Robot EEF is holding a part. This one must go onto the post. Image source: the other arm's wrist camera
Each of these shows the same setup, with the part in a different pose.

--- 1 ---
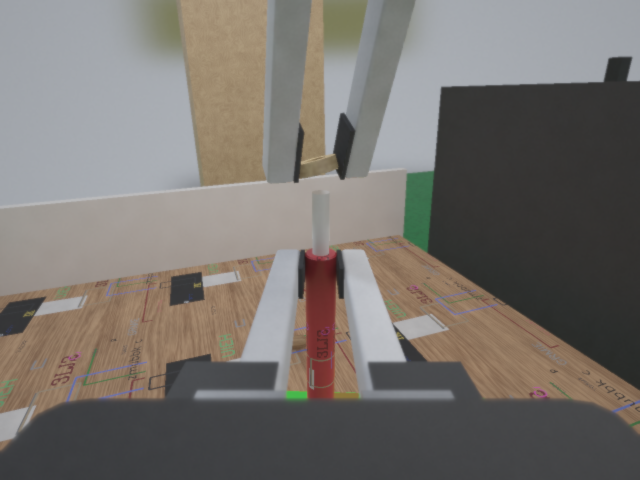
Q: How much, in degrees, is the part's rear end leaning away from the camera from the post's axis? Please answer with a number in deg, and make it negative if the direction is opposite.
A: 4.9
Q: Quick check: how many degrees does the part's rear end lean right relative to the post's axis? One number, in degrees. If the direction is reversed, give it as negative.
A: -14.7
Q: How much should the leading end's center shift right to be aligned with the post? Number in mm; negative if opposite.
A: 1
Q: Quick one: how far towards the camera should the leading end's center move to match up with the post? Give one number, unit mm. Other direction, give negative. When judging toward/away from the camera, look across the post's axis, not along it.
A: 3
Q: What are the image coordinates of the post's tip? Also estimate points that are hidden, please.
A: [320, 192]

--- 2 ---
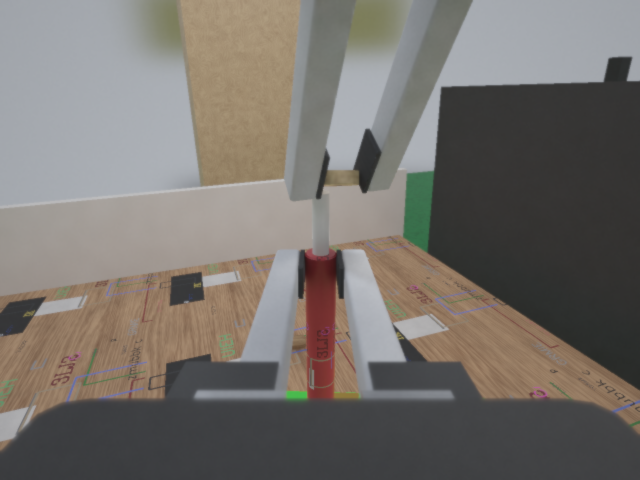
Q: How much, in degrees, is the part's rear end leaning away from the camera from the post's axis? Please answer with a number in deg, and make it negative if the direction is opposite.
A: 15.7
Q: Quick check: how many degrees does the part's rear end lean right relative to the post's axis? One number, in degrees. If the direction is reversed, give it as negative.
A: -1.2
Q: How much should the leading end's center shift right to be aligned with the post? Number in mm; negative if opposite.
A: -7
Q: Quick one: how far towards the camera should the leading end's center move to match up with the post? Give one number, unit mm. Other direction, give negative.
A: 0
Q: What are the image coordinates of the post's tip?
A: [320, 192]

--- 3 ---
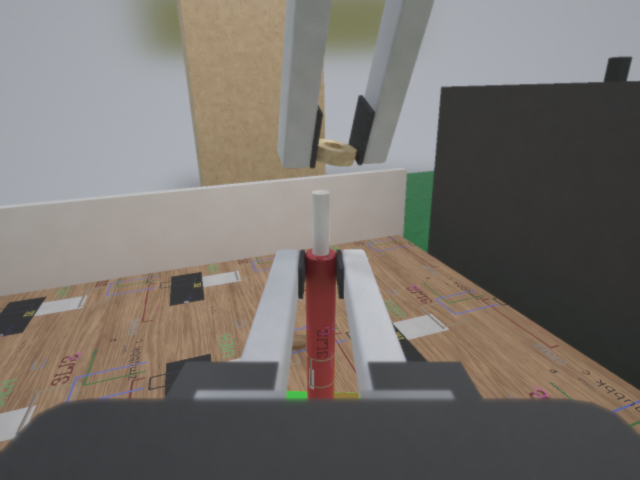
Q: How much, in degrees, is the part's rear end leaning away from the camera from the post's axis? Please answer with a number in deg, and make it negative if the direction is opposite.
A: -5.6
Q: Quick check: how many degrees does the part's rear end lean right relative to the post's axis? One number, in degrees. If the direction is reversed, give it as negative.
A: 11.4
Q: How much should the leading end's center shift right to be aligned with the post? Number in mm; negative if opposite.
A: -4
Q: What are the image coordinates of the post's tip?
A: [320, 192]

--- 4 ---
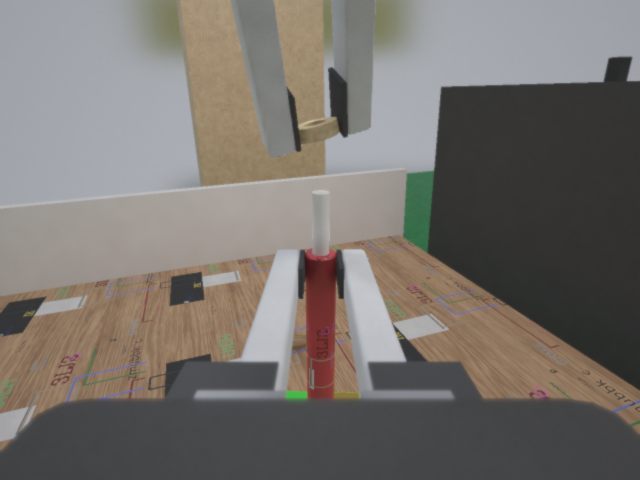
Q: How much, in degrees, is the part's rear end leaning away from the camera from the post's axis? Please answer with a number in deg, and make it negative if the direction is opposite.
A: -5.1
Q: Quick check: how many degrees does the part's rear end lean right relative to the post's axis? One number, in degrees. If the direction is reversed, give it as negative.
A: -13.0
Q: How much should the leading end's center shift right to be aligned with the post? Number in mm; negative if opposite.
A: 1
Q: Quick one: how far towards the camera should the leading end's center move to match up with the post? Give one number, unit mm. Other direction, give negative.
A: 3
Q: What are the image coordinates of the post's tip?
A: [320, 192]

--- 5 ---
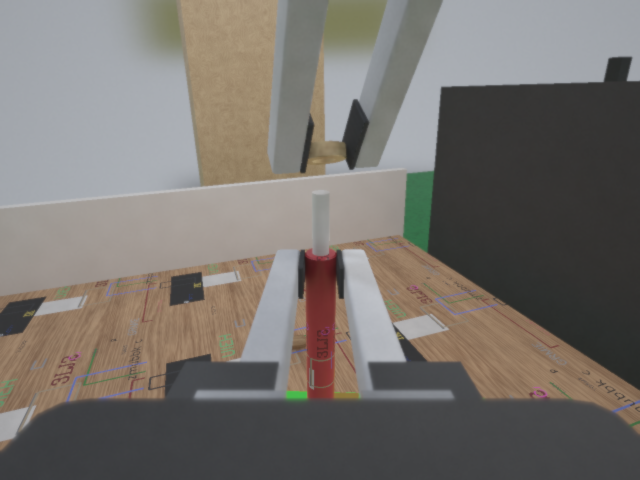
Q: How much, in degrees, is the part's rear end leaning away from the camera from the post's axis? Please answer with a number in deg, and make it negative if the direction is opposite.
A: 20.0
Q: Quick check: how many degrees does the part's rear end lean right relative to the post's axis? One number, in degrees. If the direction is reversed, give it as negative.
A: -4.9
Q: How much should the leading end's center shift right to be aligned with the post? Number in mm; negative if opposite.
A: -1
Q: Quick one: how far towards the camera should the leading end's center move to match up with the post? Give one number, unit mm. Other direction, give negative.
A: -3
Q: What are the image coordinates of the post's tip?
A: [320, 192]
